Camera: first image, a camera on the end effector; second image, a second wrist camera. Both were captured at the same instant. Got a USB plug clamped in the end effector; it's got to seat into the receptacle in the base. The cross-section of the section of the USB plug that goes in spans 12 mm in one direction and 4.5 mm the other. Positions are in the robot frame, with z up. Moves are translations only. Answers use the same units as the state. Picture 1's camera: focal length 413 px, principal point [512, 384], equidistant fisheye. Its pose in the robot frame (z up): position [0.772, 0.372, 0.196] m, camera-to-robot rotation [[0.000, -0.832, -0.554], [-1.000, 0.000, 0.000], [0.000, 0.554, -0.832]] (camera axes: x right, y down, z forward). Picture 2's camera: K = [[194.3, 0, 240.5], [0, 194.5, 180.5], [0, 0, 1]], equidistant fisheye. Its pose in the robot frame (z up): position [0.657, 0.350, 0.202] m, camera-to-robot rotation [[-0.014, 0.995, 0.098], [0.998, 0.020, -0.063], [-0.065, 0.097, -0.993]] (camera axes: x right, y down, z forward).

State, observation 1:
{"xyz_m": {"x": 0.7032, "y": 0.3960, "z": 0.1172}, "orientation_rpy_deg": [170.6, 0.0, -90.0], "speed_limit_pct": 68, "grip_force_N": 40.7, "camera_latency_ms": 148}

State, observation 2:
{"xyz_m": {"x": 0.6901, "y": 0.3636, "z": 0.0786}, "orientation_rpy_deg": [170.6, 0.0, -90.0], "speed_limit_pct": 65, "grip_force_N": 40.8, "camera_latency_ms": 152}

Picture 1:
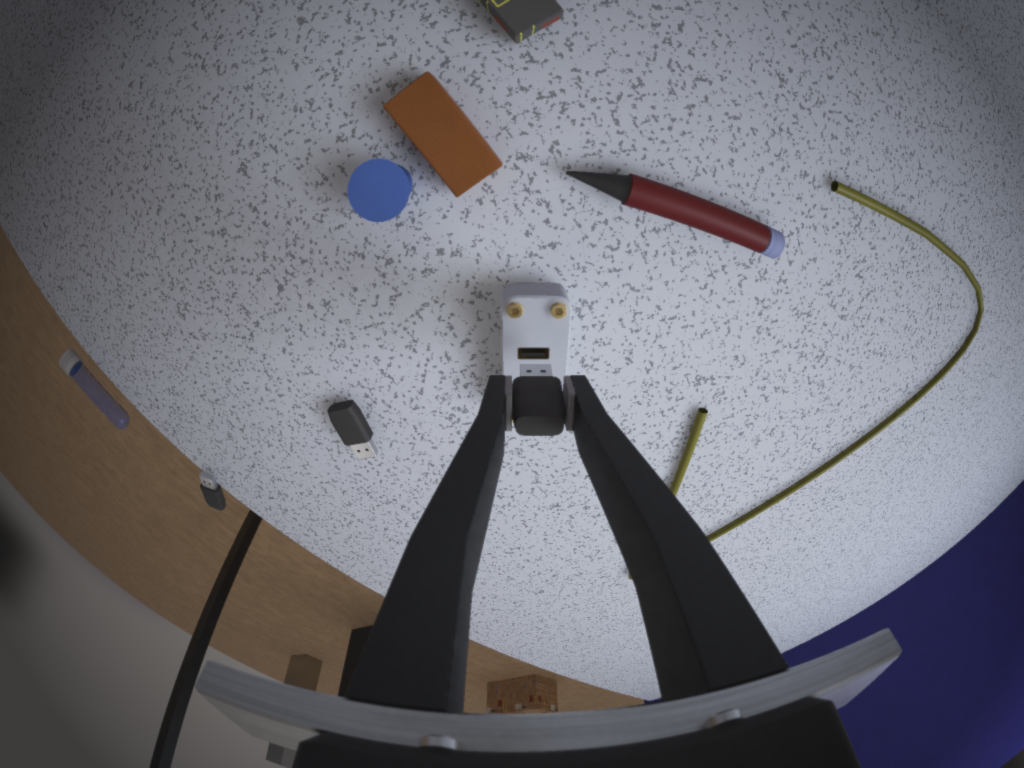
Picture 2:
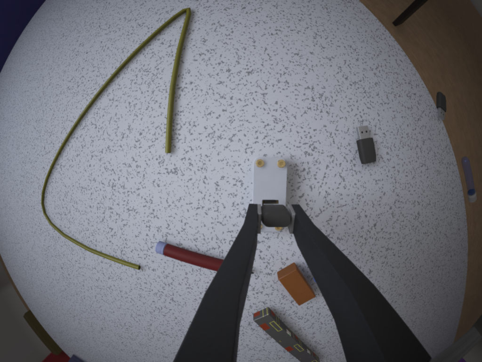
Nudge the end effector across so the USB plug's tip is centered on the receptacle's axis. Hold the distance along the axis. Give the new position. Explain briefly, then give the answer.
Now at {"x": 0.6901, "y": 0.3636, "z": 0.0786}
Move by {"x": -0.0001, "y": 0.0001, "z": 0.0000}
x: 0.6901 - 0.0001 = 0.6900
y: 0.3636 + 0.0001 = 0.3637
z: 0.0786 + 0.0000 = 0.0786
Final answer: {"x": 0.6900, "y": 0.3637, "z": 0.0786}

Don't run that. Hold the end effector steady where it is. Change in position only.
{"x": 0.0000, "y": 0.0000, "z": 0.0000}
